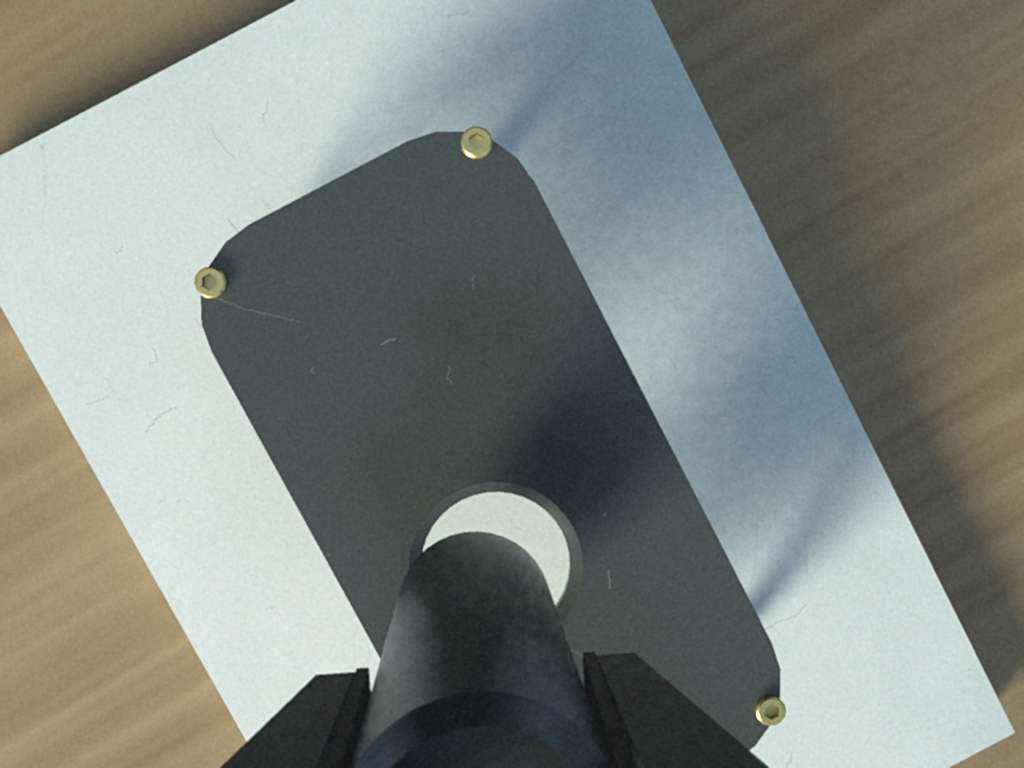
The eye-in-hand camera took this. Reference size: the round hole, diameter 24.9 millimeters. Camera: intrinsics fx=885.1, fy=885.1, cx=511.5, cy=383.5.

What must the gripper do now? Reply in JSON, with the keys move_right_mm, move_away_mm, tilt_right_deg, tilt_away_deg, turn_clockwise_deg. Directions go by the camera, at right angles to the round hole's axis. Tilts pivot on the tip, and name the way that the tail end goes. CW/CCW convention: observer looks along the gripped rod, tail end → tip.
{"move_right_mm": 3.5, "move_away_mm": -3.2, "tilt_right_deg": -1, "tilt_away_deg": 1, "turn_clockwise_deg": 0}

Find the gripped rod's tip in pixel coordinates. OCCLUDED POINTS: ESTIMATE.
(474, 603)

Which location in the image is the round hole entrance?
(495, 568)

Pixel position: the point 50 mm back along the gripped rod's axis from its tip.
(478, 746)

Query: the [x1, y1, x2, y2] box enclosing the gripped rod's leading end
[411, 541, 536, 665]

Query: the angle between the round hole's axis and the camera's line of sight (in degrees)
15°

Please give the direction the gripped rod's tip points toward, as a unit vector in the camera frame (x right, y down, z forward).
[-0.05, -0.04, 1.00]

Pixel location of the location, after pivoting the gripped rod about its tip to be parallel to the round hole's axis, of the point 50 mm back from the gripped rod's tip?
(469, 758)

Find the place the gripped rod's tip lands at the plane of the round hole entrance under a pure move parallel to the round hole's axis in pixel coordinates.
(475, 587)

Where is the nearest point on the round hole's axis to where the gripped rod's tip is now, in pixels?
(496, 583)
